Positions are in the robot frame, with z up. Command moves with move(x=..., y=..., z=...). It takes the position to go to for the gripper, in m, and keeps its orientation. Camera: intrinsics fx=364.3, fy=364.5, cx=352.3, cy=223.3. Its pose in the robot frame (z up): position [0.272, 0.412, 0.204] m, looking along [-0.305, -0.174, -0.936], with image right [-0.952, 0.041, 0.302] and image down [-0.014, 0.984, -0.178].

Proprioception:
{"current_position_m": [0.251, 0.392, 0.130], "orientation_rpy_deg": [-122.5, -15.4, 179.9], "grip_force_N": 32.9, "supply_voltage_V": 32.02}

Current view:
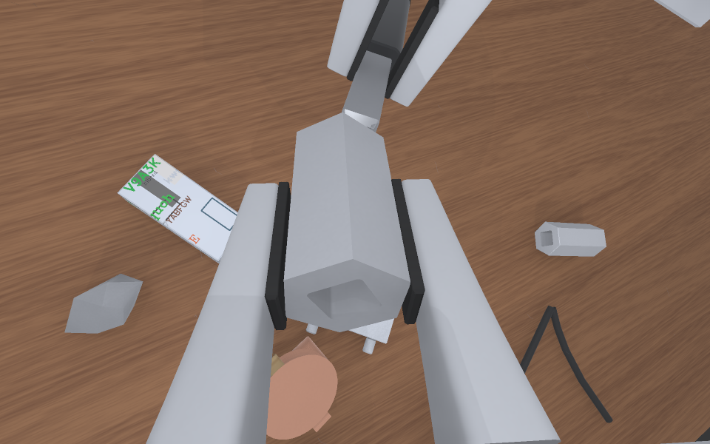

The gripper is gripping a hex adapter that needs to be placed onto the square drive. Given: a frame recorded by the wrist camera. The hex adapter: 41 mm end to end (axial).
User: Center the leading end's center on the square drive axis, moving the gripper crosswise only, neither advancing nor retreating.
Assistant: move(x=0.249, y=0.391, z=0.133)
